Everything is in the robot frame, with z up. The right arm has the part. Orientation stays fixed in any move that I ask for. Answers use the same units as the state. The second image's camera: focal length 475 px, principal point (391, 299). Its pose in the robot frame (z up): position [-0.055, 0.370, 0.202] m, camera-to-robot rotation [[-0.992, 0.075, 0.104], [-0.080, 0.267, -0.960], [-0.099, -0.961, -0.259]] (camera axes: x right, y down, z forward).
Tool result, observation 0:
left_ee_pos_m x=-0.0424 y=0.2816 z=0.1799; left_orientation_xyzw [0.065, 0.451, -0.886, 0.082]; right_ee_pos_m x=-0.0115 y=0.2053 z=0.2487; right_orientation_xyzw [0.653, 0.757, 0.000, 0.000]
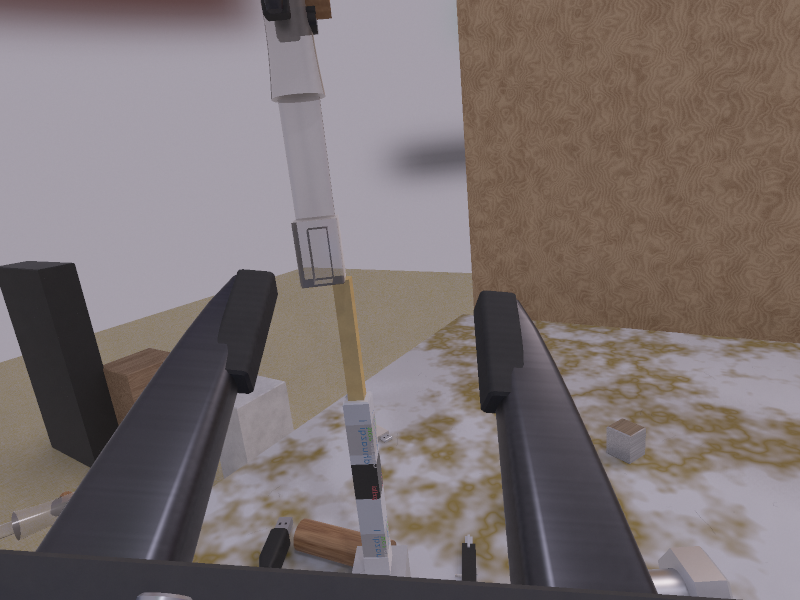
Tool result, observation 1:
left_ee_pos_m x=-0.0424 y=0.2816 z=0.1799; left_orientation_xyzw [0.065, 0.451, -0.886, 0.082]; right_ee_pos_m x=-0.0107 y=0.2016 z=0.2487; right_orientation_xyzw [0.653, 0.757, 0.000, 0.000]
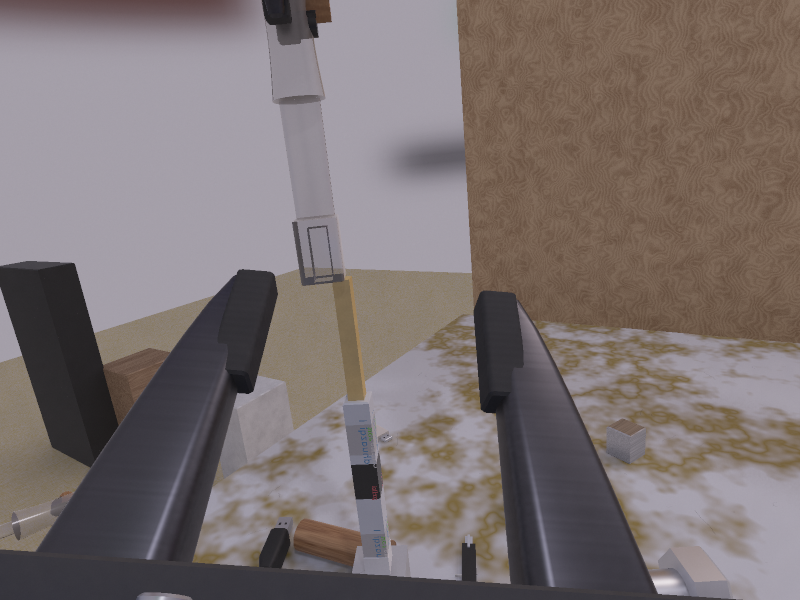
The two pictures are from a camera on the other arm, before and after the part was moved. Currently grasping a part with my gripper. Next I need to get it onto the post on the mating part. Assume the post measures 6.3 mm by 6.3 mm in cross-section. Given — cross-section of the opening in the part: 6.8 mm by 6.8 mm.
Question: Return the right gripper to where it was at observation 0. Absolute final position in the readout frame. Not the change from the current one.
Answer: x=-0.0115 y=0.2053 z=0.2487
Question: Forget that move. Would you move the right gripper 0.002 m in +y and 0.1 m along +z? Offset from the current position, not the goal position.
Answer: x=0.0000 y=0.0020 z=0.1000
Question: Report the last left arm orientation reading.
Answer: [0.065, 0.451, -0.886, 0.082]
